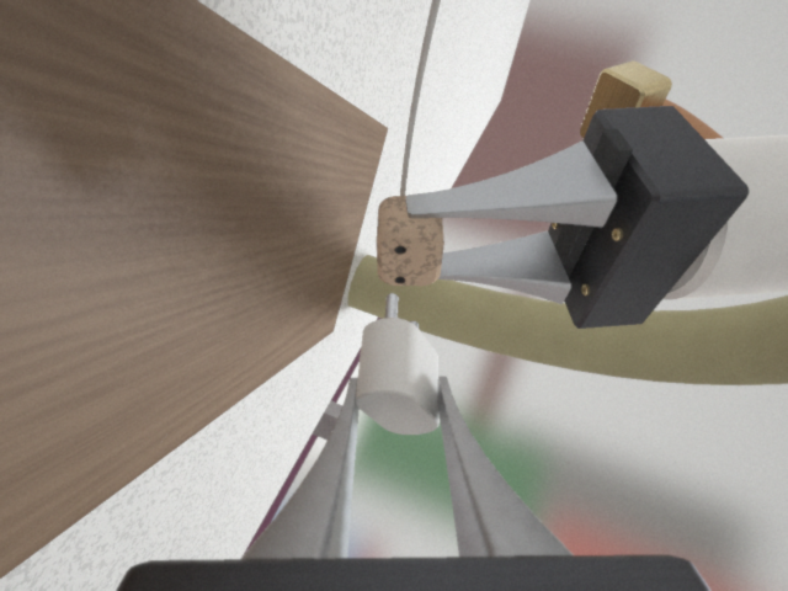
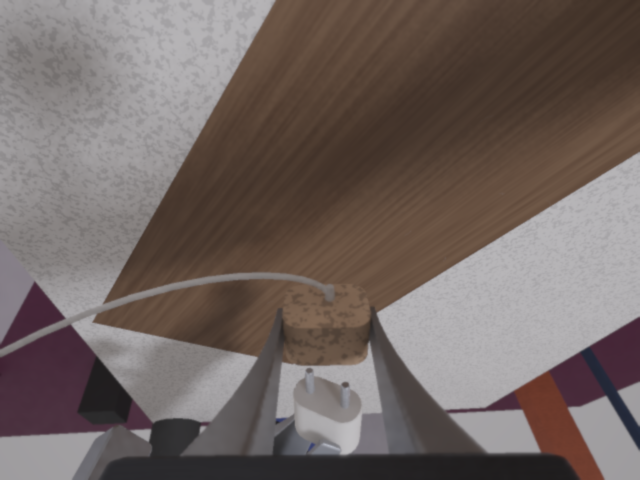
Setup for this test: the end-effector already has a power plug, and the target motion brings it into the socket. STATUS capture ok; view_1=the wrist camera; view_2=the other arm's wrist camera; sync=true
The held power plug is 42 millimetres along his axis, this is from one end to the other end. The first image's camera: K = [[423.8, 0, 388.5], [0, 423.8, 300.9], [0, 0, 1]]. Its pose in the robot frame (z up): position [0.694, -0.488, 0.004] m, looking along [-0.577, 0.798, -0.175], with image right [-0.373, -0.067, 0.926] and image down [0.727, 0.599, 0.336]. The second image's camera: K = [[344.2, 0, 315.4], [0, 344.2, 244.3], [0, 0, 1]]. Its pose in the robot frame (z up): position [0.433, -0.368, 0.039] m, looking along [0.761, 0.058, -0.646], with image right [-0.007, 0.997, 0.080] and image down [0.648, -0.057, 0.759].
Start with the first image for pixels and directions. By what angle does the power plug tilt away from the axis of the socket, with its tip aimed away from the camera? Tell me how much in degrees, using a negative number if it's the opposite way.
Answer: 0
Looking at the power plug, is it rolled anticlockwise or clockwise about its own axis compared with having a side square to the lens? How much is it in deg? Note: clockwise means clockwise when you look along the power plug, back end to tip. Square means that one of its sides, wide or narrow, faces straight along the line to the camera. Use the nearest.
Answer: 26° anticlockwise
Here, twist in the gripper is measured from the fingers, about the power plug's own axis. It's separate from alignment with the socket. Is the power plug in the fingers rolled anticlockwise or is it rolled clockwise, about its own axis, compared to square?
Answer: anticlockwise
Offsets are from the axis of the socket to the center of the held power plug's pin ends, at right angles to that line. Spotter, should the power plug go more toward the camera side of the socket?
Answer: No
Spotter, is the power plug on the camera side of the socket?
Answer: Yes
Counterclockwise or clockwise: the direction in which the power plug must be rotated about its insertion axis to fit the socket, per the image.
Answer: clockwise
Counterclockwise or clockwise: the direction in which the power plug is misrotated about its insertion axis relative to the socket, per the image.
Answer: counterclockwise
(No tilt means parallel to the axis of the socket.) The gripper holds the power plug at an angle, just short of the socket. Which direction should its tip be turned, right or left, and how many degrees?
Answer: Left, 2 degrees
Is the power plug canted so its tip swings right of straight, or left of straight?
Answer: Right
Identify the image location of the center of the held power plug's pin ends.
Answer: (403, 310)
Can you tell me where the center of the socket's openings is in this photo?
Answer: (400, 265)
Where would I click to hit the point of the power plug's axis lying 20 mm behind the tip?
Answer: (401, 355)
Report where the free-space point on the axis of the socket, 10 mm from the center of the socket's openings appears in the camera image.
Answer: (400, 284)
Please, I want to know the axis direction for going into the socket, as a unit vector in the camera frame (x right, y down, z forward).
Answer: [0.02, -0.80, 0.60]
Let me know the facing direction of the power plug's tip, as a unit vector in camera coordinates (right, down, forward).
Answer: [0.05, -0.79, 0.61]
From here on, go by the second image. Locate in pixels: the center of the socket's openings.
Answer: (330, 337)
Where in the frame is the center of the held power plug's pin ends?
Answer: (327, 377)
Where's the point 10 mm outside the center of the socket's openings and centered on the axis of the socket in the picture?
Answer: (330, 353)
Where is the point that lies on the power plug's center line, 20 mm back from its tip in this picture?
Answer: (327, 403)
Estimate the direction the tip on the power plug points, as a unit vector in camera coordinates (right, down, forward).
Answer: [-0.02, -0.86, -0.51]
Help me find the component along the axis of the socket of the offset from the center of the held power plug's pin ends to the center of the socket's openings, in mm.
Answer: 24
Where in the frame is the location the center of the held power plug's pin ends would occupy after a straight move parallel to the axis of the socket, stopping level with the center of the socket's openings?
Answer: (326, 340)
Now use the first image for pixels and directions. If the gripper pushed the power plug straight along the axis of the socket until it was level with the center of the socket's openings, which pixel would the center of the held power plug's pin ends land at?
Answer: (403, 263)
